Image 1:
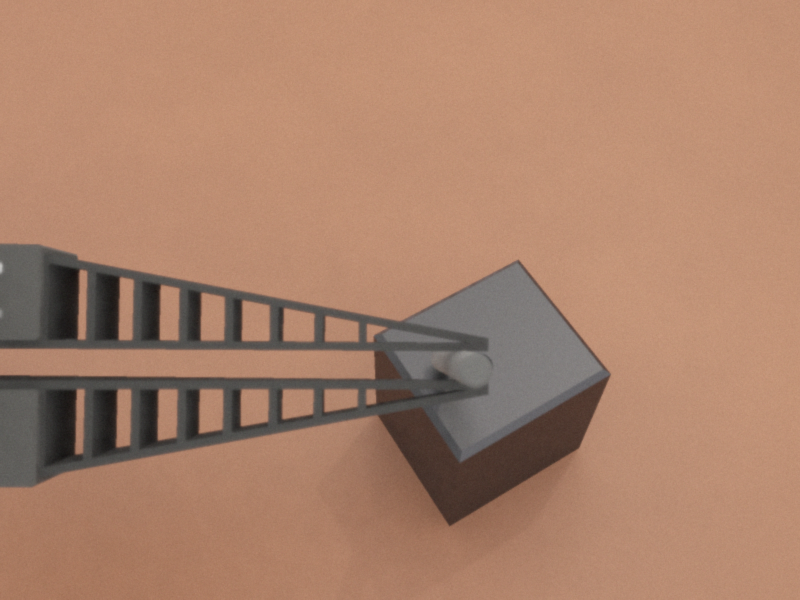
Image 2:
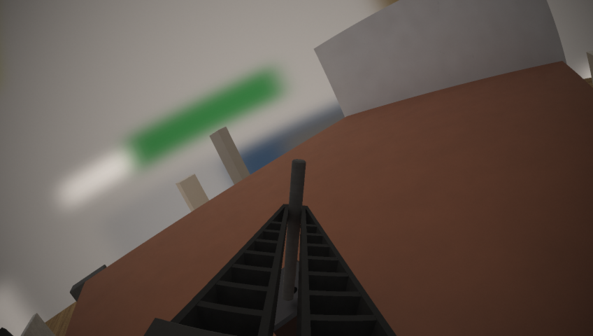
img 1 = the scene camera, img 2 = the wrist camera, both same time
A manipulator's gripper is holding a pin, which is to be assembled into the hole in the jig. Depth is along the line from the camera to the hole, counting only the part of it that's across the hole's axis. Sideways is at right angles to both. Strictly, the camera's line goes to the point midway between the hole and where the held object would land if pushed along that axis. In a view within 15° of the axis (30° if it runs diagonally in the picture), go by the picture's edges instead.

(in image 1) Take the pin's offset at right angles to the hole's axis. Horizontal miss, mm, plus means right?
-8.8 mm
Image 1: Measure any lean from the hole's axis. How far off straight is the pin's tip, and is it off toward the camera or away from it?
29°, away from the camera
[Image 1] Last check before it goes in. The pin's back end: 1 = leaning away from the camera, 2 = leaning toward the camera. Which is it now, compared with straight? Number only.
2
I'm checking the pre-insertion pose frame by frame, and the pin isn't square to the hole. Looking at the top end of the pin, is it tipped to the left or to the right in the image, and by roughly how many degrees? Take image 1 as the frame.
To the right, about 6°
